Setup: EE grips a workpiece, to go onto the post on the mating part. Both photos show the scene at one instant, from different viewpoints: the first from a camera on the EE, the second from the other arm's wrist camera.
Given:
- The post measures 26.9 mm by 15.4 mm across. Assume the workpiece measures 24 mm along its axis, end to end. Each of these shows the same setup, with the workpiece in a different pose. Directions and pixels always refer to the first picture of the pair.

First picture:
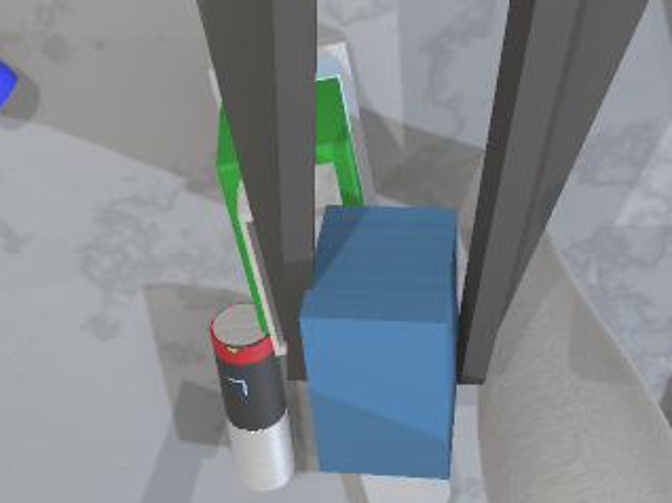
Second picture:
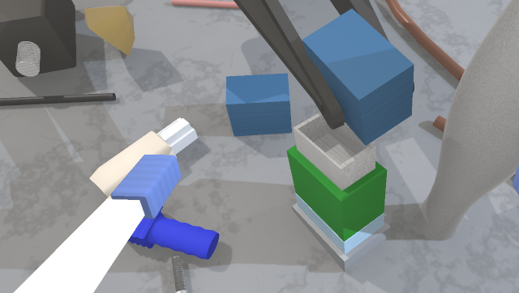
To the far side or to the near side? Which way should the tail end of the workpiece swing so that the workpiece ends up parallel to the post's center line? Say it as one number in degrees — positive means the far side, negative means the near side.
-8
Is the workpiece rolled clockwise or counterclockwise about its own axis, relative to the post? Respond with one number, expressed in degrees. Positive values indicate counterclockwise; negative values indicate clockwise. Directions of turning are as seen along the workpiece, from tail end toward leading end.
-7
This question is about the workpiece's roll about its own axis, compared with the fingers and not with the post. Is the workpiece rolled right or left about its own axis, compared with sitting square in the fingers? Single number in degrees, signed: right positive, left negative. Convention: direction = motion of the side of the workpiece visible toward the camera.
-6
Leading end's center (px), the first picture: (395, 285)
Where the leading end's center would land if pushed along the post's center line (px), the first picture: (391, 261)
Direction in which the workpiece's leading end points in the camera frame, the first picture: [0.15, -0.63, 0.76]

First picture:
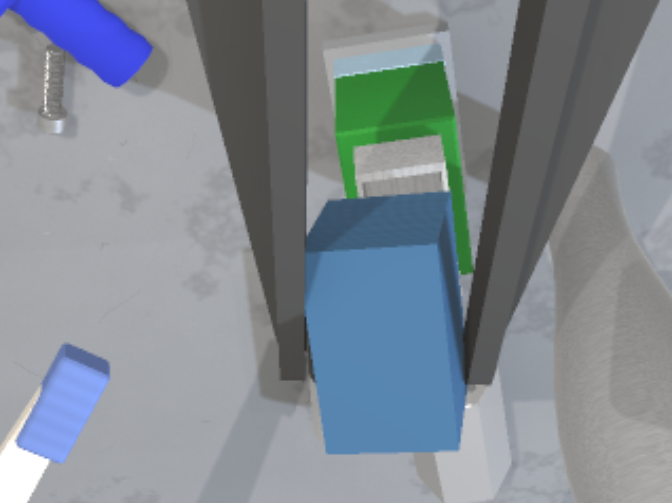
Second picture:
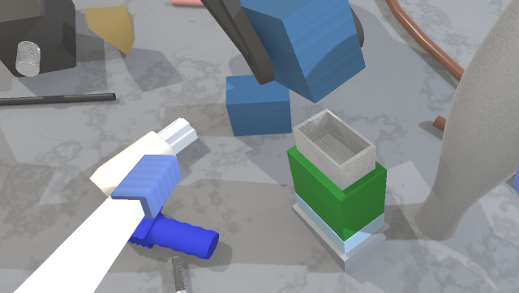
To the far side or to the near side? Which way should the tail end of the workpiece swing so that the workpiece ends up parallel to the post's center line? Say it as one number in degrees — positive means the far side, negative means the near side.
11
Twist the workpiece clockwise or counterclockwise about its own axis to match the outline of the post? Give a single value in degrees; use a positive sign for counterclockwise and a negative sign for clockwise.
1
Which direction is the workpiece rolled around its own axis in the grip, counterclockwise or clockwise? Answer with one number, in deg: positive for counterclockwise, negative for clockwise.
9
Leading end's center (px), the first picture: (399, 288)
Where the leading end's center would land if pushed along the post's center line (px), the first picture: (393, 212)
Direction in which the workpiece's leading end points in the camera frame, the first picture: [0.18, -0.34, 0.92]

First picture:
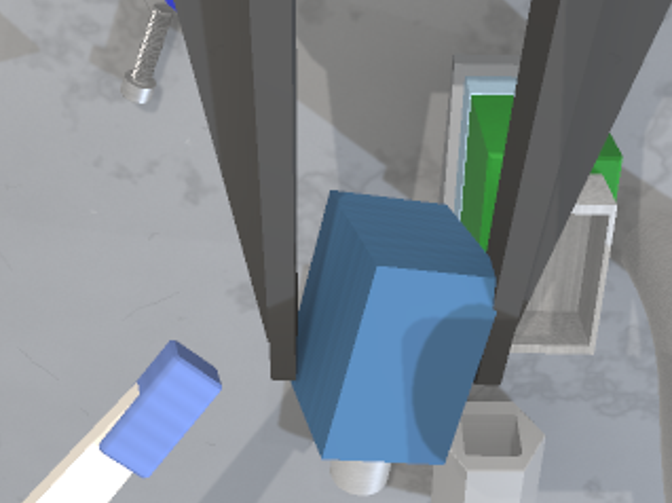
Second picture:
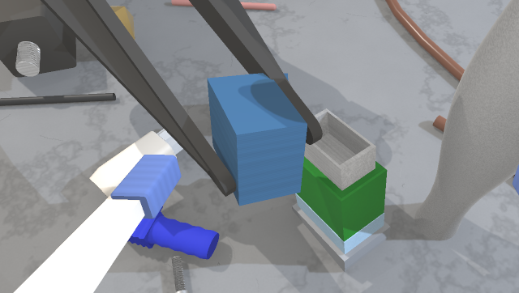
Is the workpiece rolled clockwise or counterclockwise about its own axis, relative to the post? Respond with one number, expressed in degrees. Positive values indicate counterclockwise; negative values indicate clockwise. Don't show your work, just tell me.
-13
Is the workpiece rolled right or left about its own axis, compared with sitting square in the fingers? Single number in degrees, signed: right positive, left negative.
13
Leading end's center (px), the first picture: (363, 285)
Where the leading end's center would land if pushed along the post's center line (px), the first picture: (362, 269)
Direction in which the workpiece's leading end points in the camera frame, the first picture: [-0.24, -0.45, 0.86]

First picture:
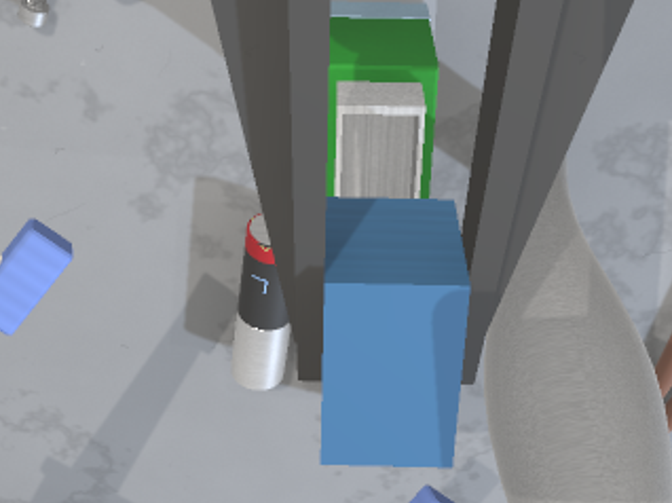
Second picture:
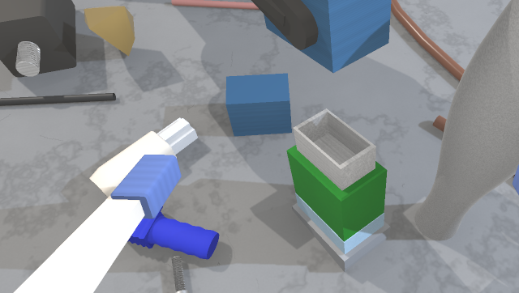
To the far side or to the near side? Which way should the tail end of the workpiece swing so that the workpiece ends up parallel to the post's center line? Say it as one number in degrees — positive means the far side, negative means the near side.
0
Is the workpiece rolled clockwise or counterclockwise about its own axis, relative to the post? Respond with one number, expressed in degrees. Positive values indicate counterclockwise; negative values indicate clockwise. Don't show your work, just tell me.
0
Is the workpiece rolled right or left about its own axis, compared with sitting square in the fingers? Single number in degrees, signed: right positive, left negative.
0
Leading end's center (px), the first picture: (385, 285)
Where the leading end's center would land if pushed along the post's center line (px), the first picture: (378, 175)
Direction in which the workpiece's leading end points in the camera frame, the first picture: [0.02, -0.50, 0.86]

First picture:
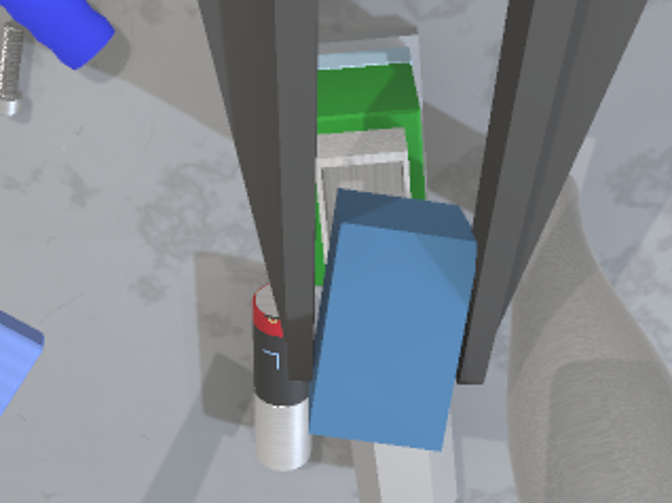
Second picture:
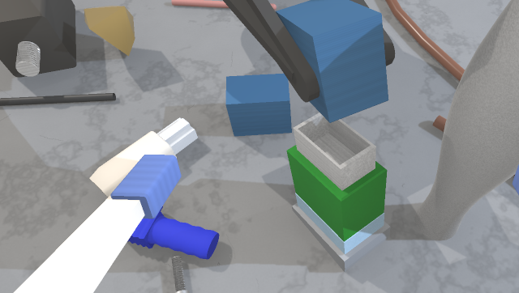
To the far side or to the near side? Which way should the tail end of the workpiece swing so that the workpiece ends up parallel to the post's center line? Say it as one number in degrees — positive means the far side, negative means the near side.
12
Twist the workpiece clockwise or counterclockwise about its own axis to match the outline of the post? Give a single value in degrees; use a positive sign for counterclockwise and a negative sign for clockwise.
14
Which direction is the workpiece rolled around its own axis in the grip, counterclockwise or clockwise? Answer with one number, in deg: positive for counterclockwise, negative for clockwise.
-7
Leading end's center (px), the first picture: (382, 290)
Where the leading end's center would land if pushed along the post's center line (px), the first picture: (378, 238)
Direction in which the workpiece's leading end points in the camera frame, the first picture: [0.00, -0.25, 0.97]
